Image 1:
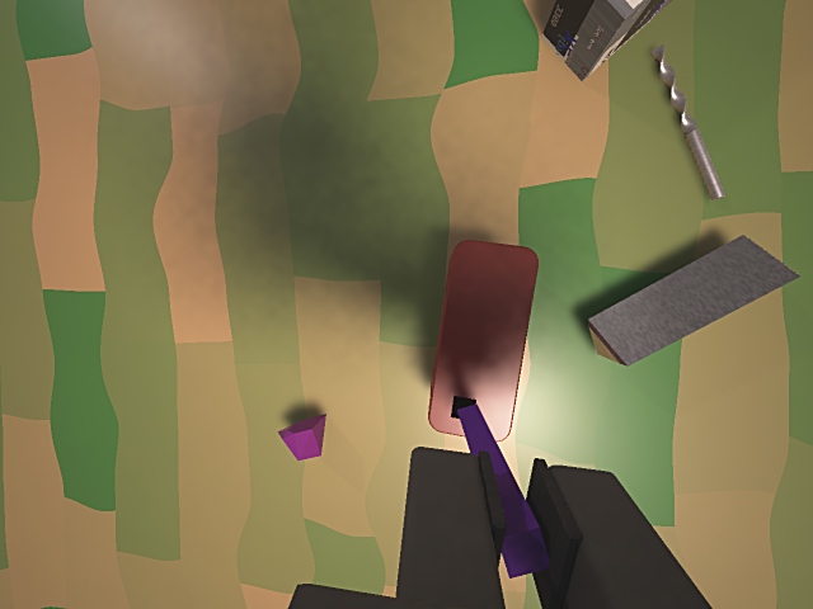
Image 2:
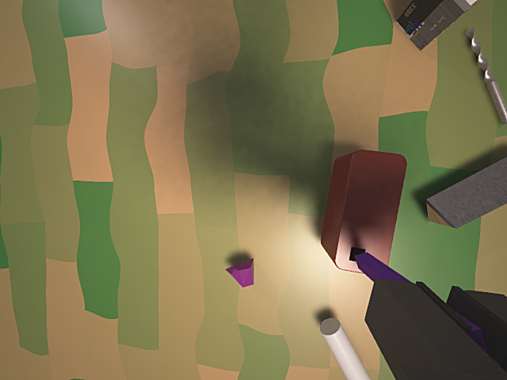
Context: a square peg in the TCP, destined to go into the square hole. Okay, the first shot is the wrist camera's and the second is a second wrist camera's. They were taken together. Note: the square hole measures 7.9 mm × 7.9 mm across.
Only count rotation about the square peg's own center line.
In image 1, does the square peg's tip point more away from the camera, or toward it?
Away

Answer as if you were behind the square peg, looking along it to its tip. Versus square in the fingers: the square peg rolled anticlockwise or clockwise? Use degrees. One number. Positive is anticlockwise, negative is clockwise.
+23

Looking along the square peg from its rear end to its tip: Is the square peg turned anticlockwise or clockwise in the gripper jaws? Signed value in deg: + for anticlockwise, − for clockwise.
+23
